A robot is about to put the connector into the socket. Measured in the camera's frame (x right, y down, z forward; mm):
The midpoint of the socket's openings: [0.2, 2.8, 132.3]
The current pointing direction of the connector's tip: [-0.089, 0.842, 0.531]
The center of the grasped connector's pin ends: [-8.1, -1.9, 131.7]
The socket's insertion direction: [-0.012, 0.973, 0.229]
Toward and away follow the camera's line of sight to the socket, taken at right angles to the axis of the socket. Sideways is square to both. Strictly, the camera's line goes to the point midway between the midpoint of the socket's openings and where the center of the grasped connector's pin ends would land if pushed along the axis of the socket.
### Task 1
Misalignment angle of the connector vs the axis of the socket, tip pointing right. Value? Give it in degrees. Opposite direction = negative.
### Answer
-4

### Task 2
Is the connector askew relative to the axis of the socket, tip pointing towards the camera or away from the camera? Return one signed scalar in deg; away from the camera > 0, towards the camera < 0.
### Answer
19

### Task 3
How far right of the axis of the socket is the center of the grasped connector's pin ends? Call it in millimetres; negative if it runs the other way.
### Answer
-8.3

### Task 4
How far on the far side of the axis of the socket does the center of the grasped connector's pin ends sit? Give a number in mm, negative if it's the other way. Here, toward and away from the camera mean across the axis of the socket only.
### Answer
0.8
